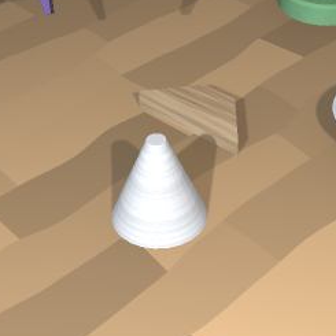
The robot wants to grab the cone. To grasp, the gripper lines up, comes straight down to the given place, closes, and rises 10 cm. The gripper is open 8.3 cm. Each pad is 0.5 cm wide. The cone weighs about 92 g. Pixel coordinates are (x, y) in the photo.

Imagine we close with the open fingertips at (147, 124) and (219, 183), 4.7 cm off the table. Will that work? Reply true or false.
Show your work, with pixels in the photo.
Way in: clear.
Between the pads: nothing. They close 0.3 cm to the side of it.
Answer: false
